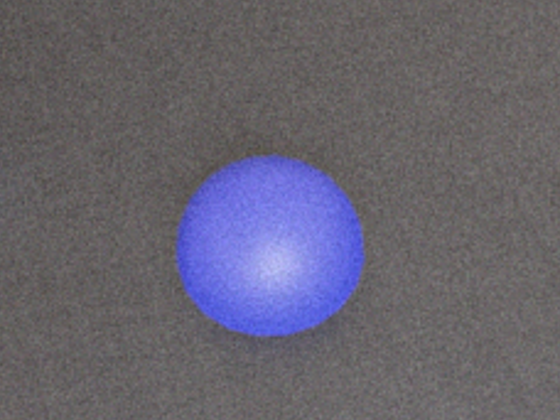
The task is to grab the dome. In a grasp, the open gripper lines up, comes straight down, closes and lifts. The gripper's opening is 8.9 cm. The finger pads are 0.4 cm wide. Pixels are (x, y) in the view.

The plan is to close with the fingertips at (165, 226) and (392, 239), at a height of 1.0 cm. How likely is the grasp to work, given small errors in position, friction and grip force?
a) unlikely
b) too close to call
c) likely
c
